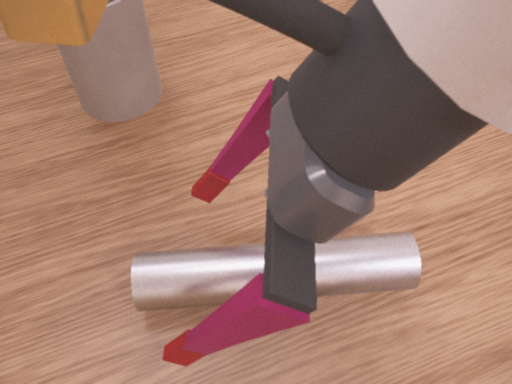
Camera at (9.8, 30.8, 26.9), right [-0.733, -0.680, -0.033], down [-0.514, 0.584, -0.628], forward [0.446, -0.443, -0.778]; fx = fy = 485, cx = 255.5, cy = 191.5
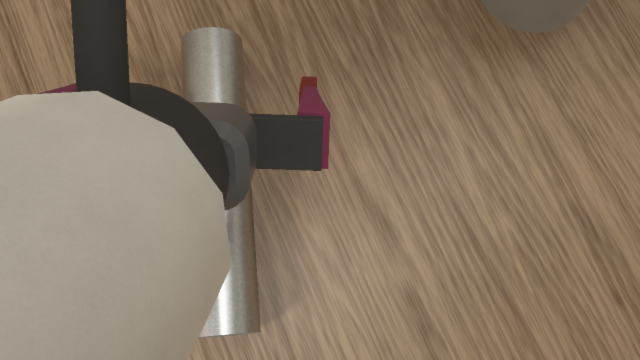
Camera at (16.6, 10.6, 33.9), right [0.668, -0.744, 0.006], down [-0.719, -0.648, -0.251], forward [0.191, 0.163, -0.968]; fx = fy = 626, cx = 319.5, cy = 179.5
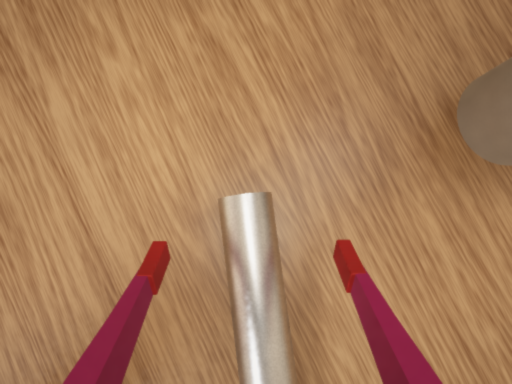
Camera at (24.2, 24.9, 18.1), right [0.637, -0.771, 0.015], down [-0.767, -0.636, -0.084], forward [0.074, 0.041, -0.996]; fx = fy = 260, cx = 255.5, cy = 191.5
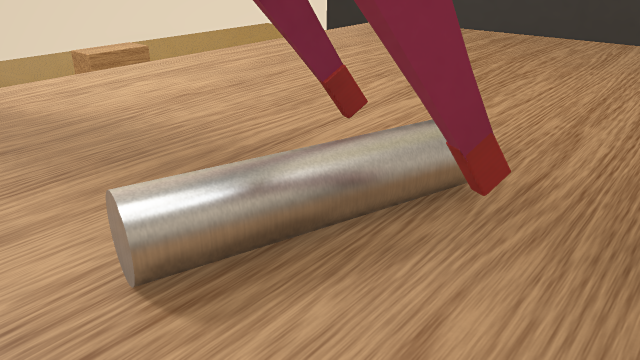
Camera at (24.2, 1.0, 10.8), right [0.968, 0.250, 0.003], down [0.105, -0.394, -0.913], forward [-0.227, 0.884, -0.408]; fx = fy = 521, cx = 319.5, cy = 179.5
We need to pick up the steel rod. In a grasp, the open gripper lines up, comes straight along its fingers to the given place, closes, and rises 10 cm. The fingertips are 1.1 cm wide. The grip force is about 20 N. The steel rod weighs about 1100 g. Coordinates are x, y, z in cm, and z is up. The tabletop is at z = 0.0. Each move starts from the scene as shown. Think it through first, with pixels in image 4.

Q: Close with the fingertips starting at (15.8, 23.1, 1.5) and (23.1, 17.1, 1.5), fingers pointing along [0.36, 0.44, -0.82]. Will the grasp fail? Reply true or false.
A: Open fingertips: (263, 156) and (402, 237)
Their height above the table: 1.5 cm
Way in: clear.
The fingers overlap it by 2.8 cm from their tips.
Width at the pads: 3.4 cm
Once gripped, the pads press on it about 5° from head-on.
Weight: about 1100 g
Center of mass: (319, 186)
The pads can hold that.
Answer: false

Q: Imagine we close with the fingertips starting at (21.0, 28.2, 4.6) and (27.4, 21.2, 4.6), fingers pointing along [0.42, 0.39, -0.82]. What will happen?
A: Open fingertips: (390, 76) and (535, 127)
Their height above the table: 4.6 cm
Way in: clear.
Between the pads: nothing. They close 1.1 cm short of it.
Answer: The fingers miss it, and close on air.

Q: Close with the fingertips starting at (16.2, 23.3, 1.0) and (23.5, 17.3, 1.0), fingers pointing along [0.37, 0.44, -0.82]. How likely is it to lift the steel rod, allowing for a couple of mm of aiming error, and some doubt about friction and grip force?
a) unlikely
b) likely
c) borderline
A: Open fingertips: (274, 164) and (414, 248)
Their height above the table: 1.0 cm
Way in: clear.
The fingers overlap it by 3.3 cm from their tips.
Width at the pads: 3.4 cm
Once gripped, the pads press on it head-on.
Weight: about 1100 g
Center of mass: (319, 186)
The pads can hold that.
Answer: b

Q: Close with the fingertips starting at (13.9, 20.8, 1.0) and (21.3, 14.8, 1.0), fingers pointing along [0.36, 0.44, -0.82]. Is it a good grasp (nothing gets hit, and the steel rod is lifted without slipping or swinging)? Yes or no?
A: Open fingertips: (208, 180) and (336, 277)
Their height above the table: 1.0 cm
Way in: clear.
The fingers overlap it by 3.3 cm from their tips.
Width at the pads: 3.4 cm
Once gripped, the pads press on it head-on.
Weight: about 1100 g
Center of mass: (319, 186)
That's more twist than the pads can resist.
Answer: No

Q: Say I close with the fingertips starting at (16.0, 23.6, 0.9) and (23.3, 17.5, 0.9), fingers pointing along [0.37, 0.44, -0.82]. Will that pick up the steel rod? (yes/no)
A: Open fingertips: (272, 165) and (408, 247)
Their height above the table: 0.9 cm
Way in: clear.
The fingers overlap it by 3.5 cm from their tips.
Width at the pads: 3.4 cm
Once gripped, the pads press on it head-on.
Weight: about 1100 g
Center of mass: (319, 186)
The pads can hold that.
Answer: yes
